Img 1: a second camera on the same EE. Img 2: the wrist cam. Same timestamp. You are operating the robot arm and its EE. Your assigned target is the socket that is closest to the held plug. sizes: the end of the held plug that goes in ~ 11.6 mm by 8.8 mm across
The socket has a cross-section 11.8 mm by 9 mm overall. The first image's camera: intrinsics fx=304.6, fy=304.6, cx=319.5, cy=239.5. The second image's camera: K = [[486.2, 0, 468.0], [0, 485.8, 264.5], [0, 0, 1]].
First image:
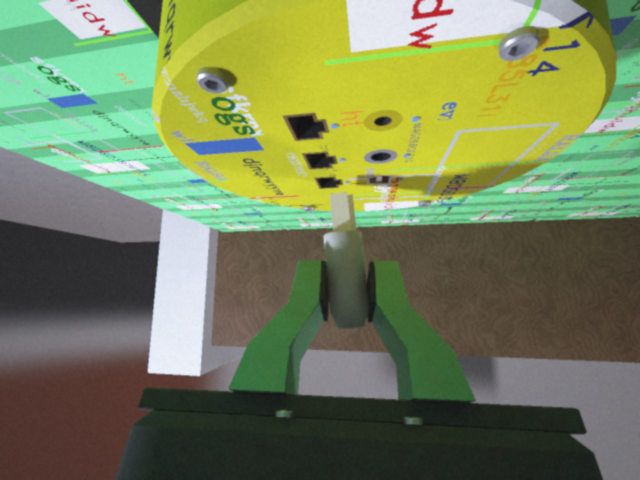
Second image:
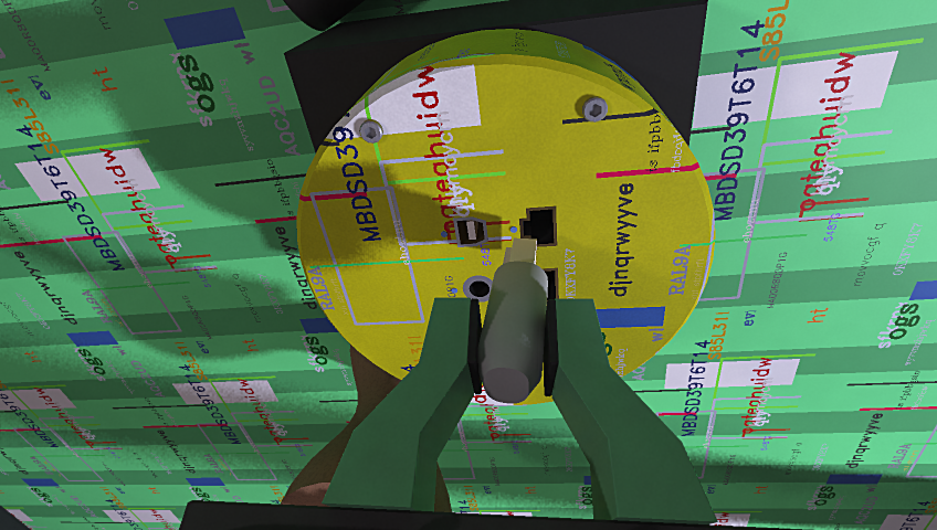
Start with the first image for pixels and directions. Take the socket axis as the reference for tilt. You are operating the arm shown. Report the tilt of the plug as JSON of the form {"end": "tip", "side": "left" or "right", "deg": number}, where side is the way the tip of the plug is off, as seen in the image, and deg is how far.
{"end": "tip", "side": "left", "deg": 5}

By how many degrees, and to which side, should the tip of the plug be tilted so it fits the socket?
5° to the right

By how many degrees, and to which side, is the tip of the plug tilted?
5° to the left

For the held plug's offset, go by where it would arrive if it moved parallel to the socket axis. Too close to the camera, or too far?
Too close.

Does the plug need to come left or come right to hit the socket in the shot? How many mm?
Left, 5 mm

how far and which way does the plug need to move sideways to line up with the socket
5 mm left

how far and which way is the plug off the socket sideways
5 mm right
